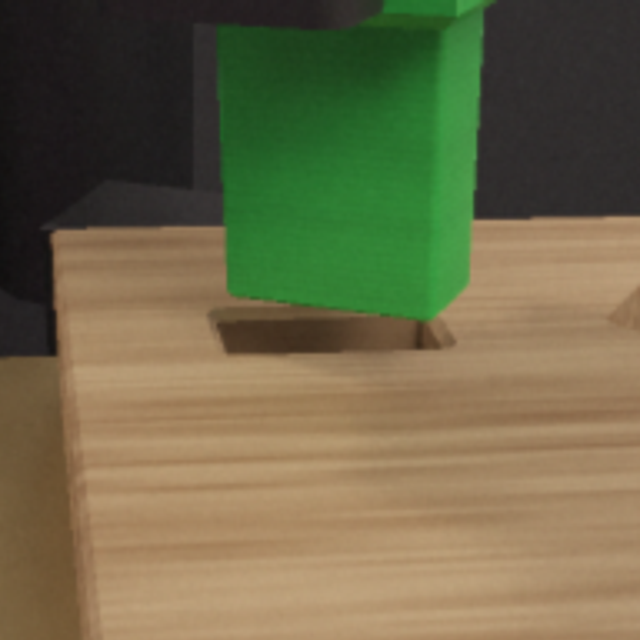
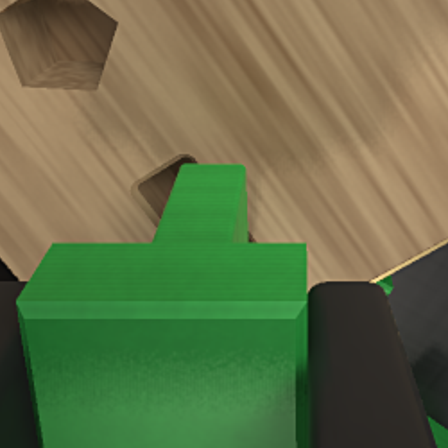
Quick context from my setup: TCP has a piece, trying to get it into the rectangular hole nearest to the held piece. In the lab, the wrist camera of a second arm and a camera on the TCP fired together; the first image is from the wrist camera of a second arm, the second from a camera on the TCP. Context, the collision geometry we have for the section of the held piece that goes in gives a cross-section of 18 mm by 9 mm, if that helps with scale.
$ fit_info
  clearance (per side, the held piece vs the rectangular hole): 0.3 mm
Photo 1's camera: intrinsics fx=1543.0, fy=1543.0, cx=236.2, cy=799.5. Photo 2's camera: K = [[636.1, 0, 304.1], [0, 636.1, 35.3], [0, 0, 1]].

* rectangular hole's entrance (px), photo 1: [329, 327]
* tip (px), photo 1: [347, 292]
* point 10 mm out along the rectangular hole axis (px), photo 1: [335, 207]
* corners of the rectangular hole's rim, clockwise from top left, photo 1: [215, 311], [423, 305], [448, 345], [228, 351]
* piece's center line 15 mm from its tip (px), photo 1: [348, 94]
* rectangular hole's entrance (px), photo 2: [196, 221]
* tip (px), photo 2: [215, 220]
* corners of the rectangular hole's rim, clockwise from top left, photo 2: [133, 189], [186, 157], [258, 253], [206, 283]
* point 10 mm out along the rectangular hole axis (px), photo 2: [183, 261]
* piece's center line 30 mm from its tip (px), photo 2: [173, 400]
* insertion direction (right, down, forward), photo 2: [0.02, -0.24, 0.97]
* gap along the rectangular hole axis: 4.6 mm
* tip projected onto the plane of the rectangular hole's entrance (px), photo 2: [220, 204]
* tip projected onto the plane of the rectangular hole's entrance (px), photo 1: [344, 347]
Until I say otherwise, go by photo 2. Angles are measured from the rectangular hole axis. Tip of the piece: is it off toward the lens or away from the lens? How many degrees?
Toward the lens, 3°
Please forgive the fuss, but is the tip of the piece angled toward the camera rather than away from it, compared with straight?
Yes
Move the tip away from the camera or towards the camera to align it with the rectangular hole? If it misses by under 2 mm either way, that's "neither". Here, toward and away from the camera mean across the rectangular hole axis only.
away
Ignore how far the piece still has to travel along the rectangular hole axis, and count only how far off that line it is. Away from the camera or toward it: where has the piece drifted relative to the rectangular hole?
Toward it
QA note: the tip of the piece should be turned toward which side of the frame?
Right
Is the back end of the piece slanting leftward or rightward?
It slants rightward.
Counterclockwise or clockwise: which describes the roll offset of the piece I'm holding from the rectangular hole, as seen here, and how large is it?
Clockwise, 33°.
